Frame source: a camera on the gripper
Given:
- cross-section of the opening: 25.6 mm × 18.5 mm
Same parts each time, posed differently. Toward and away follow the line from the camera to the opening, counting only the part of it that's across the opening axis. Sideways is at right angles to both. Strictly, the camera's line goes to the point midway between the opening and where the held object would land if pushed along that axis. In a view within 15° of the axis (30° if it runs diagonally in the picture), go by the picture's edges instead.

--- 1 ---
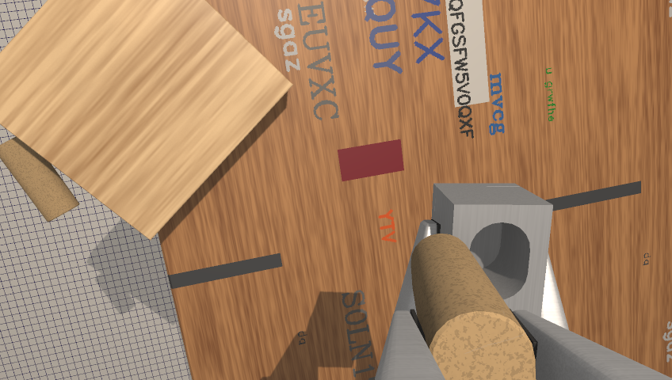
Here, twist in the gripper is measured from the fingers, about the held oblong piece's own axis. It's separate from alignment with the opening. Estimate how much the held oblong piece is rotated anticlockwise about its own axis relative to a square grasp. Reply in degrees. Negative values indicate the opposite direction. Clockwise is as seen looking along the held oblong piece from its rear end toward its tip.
5

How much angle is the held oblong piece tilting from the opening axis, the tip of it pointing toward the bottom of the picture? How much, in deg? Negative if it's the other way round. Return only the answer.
5

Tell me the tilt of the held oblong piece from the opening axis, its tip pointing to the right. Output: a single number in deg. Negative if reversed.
6

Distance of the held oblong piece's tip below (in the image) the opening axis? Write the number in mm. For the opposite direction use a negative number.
3.1
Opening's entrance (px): (498, 262)

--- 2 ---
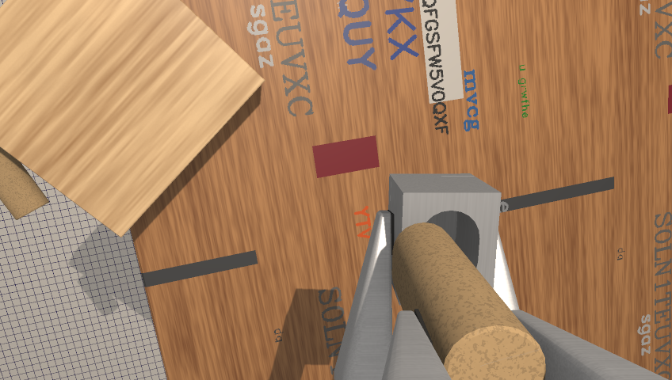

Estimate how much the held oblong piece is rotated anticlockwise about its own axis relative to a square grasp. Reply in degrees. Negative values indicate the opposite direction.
0

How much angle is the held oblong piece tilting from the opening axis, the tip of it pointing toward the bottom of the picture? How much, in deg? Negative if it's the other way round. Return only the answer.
0

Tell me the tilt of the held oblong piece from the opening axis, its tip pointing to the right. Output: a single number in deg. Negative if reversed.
0

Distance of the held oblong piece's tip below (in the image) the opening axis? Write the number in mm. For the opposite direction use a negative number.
2.8
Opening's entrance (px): (448, 250)

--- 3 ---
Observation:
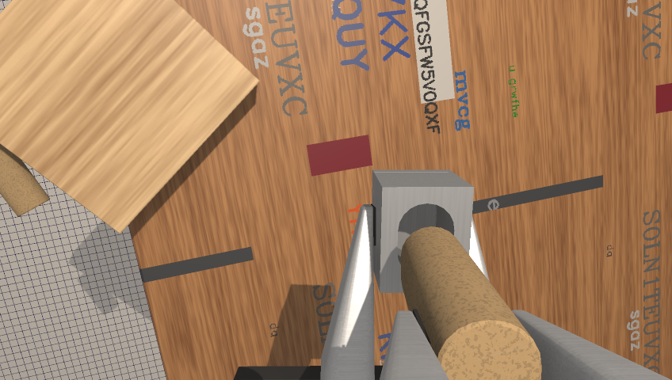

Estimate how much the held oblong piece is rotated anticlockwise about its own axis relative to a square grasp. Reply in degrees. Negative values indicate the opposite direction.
2

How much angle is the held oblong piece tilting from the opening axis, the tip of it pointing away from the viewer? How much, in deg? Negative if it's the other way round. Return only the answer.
4

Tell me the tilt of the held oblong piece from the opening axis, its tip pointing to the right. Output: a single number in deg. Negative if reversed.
2

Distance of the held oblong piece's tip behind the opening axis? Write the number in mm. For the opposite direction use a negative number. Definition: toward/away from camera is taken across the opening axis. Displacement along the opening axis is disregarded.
2.8
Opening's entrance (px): (425, 241)

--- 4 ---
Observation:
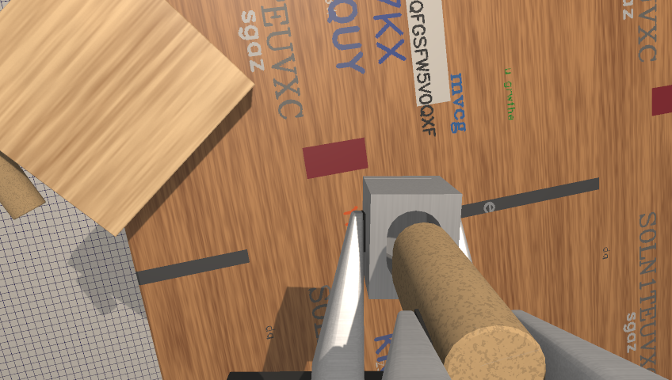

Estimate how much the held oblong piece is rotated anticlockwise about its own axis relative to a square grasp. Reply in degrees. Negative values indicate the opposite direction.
0

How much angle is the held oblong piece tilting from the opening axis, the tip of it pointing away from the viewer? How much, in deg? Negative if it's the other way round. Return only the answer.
0

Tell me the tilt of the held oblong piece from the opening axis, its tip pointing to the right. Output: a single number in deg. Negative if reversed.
0

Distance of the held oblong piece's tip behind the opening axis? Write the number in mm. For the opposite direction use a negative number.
0.0
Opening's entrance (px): (414, 248)
